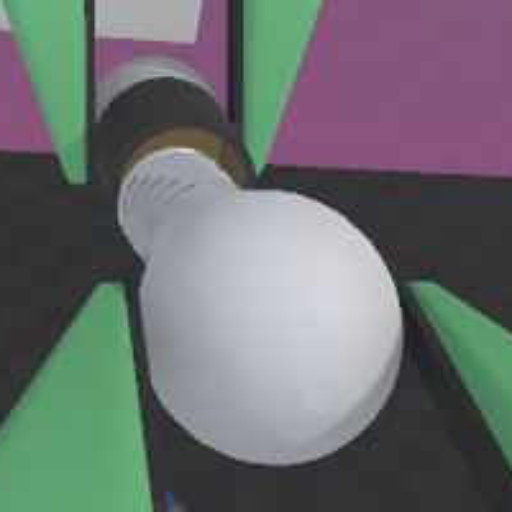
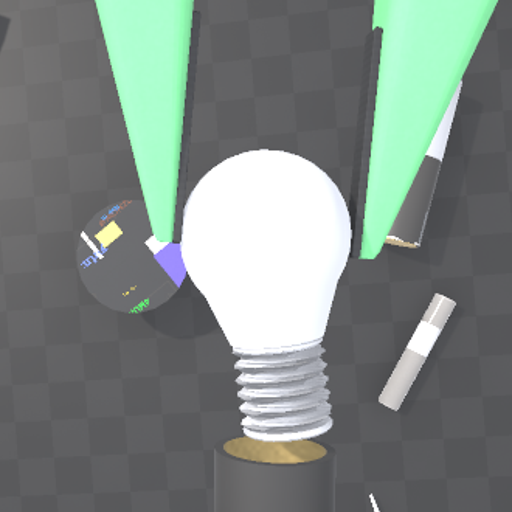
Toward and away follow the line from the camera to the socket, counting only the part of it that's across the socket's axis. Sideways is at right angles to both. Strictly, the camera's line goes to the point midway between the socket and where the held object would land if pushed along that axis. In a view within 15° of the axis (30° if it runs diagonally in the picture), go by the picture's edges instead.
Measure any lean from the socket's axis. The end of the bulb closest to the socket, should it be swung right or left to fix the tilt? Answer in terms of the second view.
It should be swung left.
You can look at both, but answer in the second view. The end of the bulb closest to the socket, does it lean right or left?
It leans right.
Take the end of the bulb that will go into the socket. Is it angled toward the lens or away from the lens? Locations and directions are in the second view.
Away from the lens
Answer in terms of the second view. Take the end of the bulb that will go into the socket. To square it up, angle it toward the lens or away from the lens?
Toward the lens
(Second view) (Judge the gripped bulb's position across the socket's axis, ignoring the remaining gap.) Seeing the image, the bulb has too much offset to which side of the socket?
The right
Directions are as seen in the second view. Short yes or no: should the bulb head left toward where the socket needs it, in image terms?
Yes
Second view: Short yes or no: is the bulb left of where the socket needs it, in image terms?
No
